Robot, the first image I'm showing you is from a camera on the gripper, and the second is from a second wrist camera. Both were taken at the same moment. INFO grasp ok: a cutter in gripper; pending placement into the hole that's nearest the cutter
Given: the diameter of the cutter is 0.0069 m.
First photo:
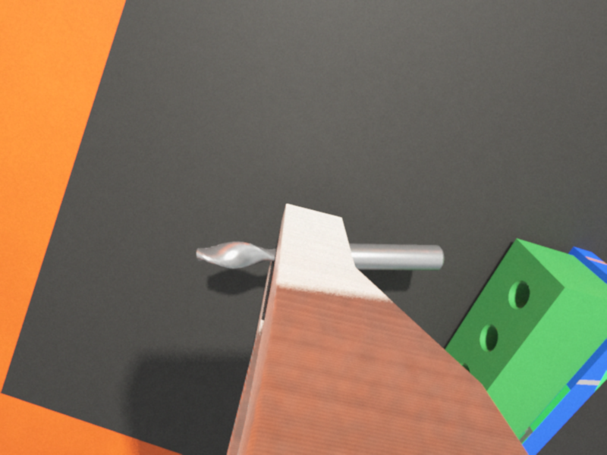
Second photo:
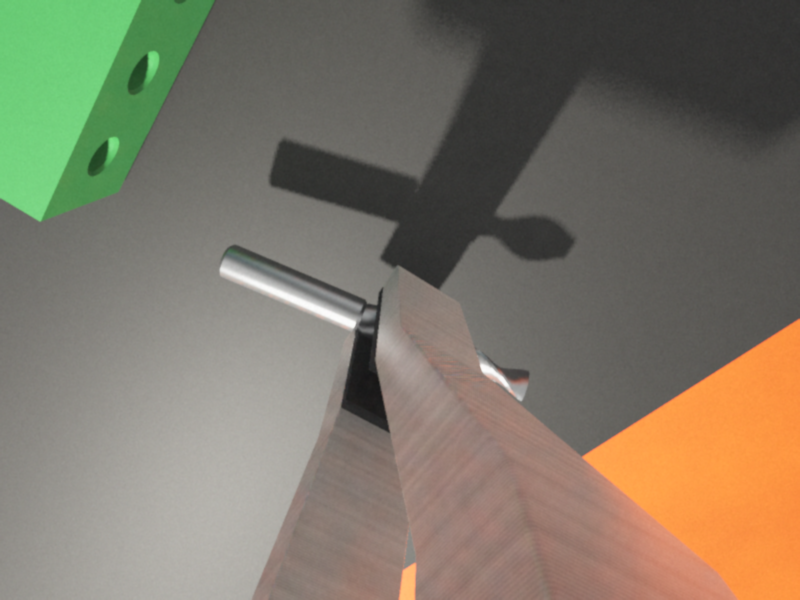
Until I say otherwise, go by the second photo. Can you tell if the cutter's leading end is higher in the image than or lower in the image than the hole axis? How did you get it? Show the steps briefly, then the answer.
Leading end at x=225, y=259, hole at x=103, y=156
Gap along the axis ≈ 27.1 mm
Pushed straight in, it lands at x=94, y=176
Its miss has a component of 21.3 px toward the bottom of the picture
Scale that way ≈ 5.55 px/mm
Offset = 21.3 / 5.55 = 3.8 mm
Final answer: lower
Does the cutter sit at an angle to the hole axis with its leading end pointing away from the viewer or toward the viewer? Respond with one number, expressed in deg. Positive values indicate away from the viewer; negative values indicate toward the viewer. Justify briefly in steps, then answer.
If it were straight, the cutter would be seen about 85° from end-on
It's seen about 74° from end-on
Its back end leans 85 - 74 = 11° toward the viewer, so its leading end points away from the viewer
Final answer: 11
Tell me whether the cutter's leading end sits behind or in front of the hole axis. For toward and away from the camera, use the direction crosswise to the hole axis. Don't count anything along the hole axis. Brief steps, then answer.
The second photo: leading end at x=225, y=259, hole at x=103, y=156
The first photo: leading end at x=439, y=257, hole at x=518, y=294
Let g be the gap along the axis, d the offset away from the second photo's camera, and s the offset downward in the second photo
s ≈ 3.8 mm
In the second photo it looks 26.1 mm out along the axis: 0.94 g + 0.34 d - 0.01 s = 26.1
In the first photo it looks -3.8 mm across the axis (down is positive): -0.79 d - 0.62 s = -3.8
Solving: g = 27.1 mm, d = 1.8 mm
Final answer: behind
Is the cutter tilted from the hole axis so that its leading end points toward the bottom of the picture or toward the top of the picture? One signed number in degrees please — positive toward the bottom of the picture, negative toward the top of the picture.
10
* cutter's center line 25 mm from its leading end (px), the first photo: x=349, y=256
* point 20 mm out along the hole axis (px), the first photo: x=455, y=276
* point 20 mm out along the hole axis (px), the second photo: x=202, y=220
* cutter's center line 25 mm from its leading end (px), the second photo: x=344, y=309
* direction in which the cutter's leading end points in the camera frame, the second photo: [-0.92, -0.39, -0.04]
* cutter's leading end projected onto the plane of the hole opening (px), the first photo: x=527, y=283
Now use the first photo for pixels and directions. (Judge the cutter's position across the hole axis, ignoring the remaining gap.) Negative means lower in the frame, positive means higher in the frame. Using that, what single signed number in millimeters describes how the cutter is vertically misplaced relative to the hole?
+3.8 mm
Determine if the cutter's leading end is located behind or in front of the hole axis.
in front
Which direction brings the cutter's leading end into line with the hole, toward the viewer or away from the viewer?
away
